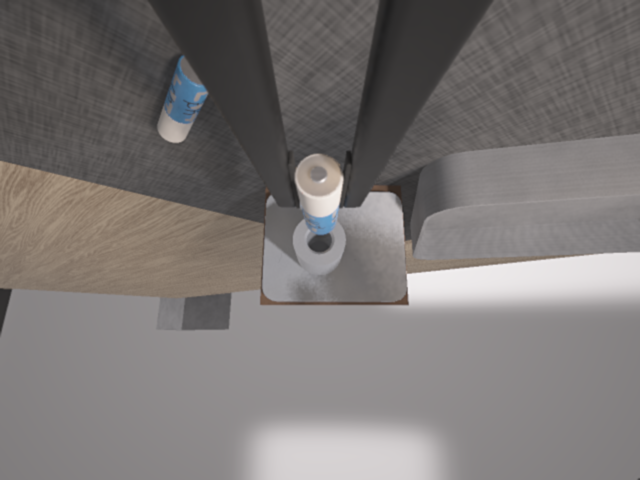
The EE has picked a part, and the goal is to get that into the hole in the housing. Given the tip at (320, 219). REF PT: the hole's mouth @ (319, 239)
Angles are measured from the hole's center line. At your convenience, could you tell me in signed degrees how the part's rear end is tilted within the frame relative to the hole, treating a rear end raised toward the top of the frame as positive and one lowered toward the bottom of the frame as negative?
-4°
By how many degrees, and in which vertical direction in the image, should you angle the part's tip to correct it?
4° down
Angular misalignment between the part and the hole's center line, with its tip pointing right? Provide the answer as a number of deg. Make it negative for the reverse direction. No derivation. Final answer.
1
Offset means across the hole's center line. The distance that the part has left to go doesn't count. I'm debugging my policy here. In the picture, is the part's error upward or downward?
Downward
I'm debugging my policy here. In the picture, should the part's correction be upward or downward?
Upward
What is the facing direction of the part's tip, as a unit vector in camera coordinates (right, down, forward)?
[0.01, 0.19, 0.98]
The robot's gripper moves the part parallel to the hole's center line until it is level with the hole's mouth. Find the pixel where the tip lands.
(320, 245)
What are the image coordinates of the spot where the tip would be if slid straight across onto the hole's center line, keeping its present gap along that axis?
(319, 212)
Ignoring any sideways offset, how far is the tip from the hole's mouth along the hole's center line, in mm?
Can't tell exactly from nearly end-on: roughly 34 to 54 mm. A side view would settle it.
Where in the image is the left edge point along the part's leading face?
(305, 219)
